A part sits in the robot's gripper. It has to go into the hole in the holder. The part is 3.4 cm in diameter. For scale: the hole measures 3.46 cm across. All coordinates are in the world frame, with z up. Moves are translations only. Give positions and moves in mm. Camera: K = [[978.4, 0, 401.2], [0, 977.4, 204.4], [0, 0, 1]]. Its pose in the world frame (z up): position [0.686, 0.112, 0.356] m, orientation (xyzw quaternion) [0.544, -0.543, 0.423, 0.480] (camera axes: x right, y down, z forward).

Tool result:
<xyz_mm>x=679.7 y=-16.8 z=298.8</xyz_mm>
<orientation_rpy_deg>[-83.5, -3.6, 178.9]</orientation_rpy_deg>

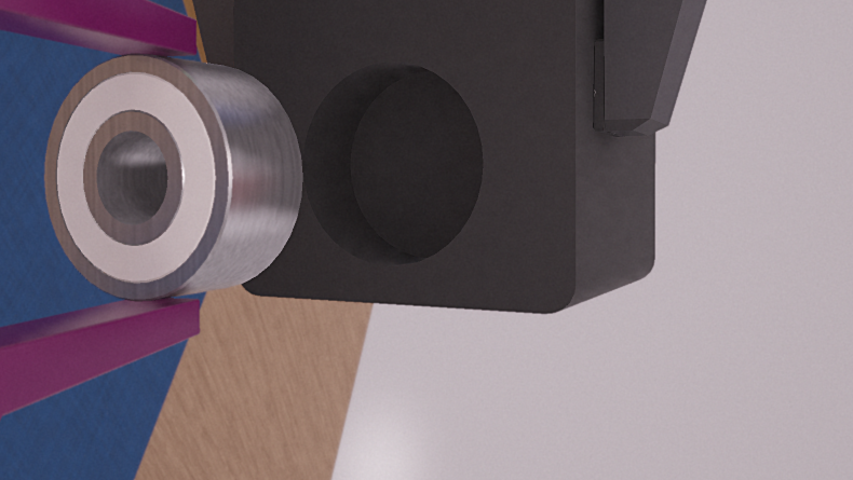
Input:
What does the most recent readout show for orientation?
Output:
[-83.5, -3.6, 178.9]
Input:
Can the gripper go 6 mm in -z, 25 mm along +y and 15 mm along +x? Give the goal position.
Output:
x=694.7 y=8.2 z=292.8
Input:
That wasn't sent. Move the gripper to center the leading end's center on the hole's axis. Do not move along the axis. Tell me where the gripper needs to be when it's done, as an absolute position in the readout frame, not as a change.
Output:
x=682.8 y=-12.3 z=313.6
